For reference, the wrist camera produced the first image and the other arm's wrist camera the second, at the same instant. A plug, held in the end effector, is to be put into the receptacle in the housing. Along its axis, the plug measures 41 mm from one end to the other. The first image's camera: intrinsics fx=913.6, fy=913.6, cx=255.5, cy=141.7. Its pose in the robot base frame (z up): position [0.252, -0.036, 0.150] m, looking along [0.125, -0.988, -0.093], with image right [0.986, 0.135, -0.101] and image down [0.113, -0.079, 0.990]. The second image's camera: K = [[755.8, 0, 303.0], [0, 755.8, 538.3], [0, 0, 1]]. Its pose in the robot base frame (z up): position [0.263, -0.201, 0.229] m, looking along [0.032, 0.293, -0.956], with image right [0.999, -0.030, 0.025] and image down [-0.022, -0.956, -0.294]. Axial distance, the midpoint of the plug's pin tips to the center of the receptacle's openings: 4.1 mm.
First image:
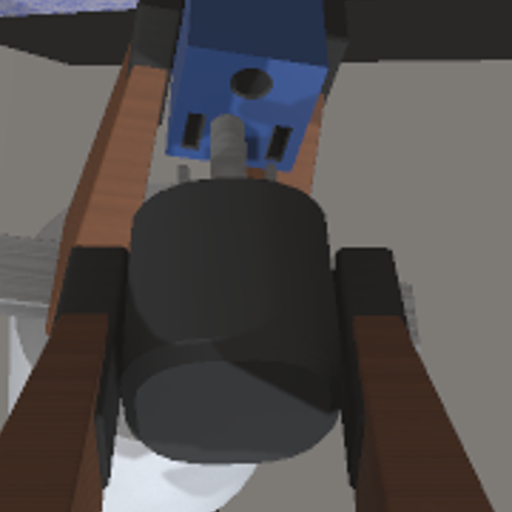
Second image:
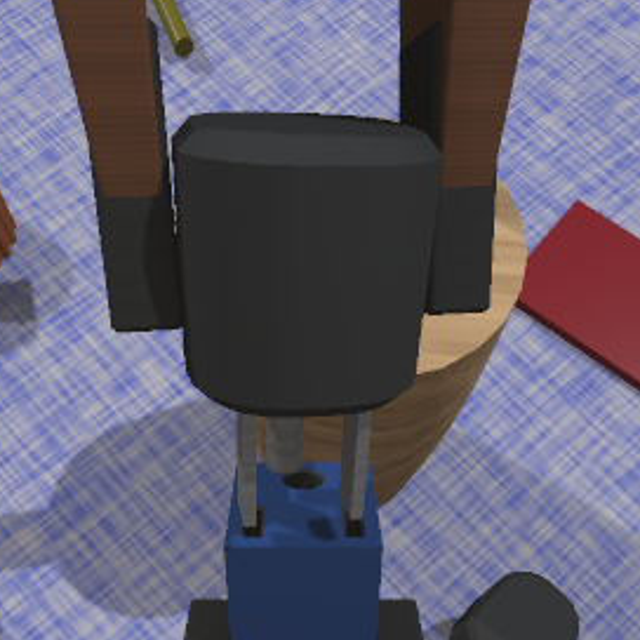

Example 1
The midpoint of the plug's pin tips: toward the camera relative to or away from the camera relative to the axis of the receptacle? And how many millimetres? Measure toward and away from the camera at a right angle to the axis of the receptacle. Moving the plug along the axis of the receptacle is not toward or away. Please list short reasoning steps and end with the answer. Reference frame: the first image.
The first image: tip at [227, 152], receptacle at [242, 113]
The second image: tip at [291, 489], receptacle at [303, 500]
Let g be the gap along the axis, d the offset away from the first image's camera, and s the offset to the right in the first image
s ≈ -2.2 mm
In the first image it looks 5.6 mm out along the axis: 0.7 g + 0.71 d + 0.01 s = 5.6
In the second image it looks 1.4 mm out along the axis: 0.86 g - 0.51 d + 0.09 s = 1.4
Solving: g = 4.1 mm, d = 3.8 mm
Answer: Away, 3.8 mm

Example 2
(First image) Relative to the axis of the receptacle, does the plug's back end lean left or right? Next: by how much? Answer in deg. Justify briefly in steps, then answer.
Tip at [227, 152]
30 mm back along its center line: [231, 334]
If it were straight, that would be at [223, 334]
The difference has a component of 8.4 px right
At about 8.29 px/mm, that's 8.4 / 8.29 = 1.0 mm
Its back end leans asin(1.0 / 30) = 2° that way, so its tip points left
Answer: Right, 2°

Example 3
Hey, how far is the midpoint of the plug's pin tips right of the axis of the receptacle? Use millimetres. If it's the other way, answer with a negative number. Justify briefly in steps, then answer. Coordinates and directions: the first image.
Tip at [227, 152], receptacle at [242, 113]
Gap along the axis ≈ 4.1 mm
Pushed straight in, it lands at [227, 132]
Its miss has a component of 15.1 px left
Scale that way ≈ 6.9 px/mm
Offset = 15.1 / 6.9 = 2.2 mm
Answer: -2.2

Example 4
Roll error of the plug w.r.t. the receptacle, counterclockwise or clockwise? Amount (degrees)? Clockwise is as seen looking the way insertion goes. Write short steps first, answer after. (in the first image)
Across its tip, its midline runs from [177, 153] to [276, 152]
Matched to the receptacle, that would run from [177, 147] to [275, 158]
So it's rolled about 10° counterclockwise
Answer: Counterclockwise, 10°

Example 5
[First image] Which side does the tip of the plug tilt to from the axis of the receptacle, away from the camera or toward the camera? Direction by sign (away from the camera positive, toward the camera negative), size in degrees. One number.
0

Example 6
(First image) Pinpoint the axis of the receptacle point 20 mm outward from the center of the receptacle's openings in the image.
[242, 222]

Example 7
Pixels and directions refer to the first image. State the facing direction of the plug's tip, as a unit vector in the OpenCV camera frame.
[-0.04, -0.72, 0.69]

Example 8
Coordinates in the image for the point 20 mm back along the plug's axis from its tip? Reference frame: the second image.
[296, 334]

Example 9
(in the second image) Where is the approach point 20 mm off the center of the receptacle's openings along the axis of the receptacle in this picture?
[303, 357]

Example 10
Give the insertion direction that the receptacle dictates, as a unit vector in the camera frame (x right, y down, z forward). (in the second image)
[0.00, 0.83, 0.56]

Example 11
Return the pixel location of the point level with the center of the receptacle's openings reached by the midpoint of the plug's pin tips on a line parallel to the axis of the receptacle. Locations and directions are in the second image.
[292, 517]
